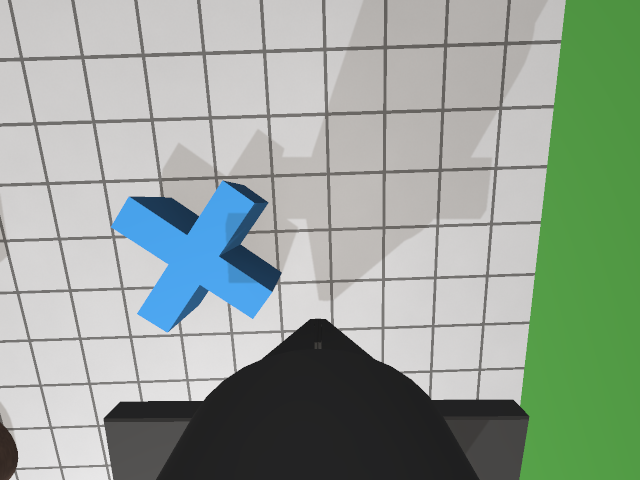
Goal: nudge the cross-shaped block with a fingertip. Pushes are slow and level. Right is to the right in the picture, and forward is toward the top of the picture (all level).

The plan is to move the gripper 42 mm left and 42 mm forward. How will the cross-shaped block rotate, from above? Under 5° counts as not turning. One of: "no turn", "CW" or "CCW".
CCW
